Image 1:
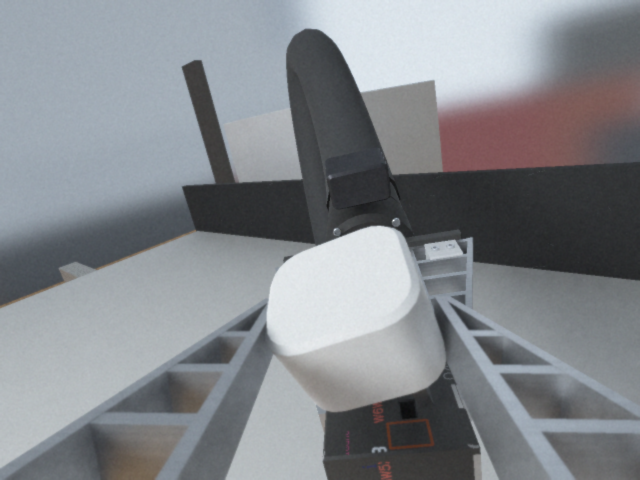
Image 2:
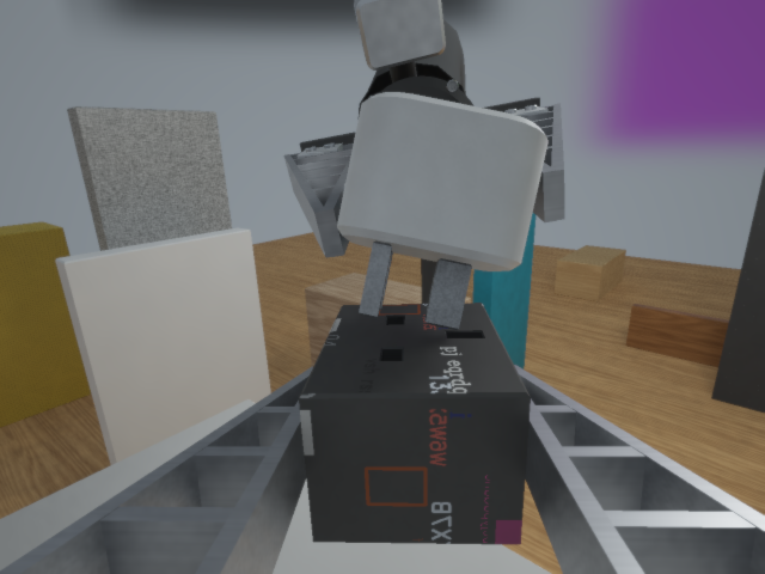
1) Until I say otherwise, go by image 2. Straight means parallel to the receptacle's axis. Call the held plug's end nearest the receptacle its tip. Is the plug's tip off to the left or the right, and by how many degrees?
The left, 13°
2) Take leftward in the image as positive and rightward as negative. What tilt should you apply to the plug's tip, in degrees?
-13°
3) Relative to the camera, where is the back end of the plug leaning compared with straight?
Away from the camera
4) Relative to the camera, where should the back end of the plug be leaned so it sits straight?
Toward the camera
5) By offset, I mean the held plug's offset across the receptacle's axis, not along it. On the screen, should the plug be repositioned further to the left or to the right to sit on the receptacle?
It should be repositioned further to the right.
